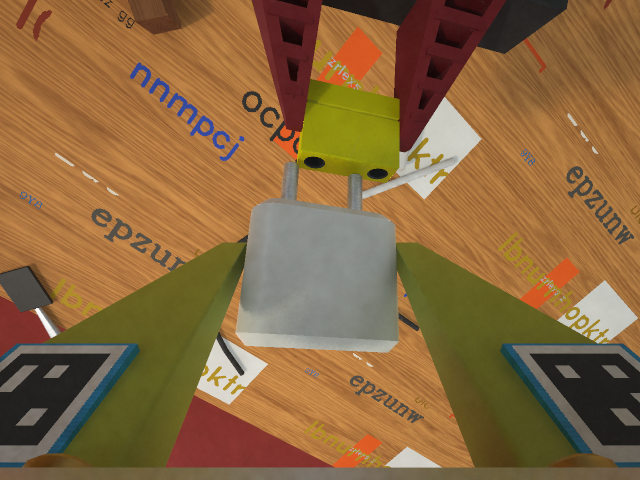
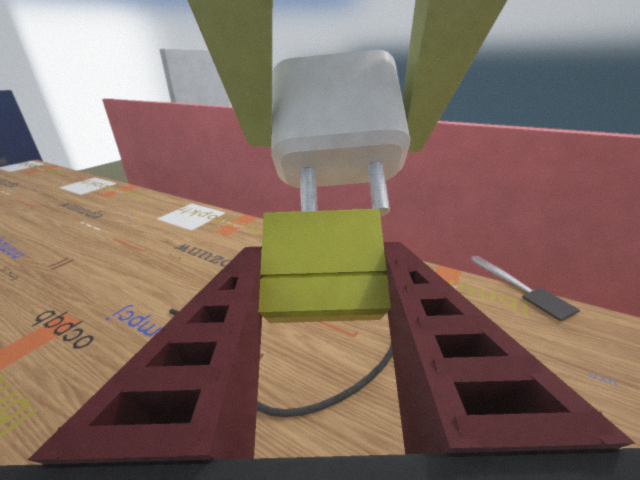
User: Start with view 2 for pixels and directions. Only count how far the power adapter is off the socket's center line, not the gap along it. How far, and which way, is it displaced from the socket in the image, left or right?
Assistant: 6.3 mm right

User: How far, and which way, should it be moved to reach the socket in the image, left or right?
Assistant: 6.3 mm left

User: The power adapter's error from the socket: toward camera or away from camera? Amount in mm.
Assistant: Away from camera, 1.6 mm.

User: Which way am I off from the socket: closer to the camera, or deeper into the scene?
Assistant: Deeper into the scene.
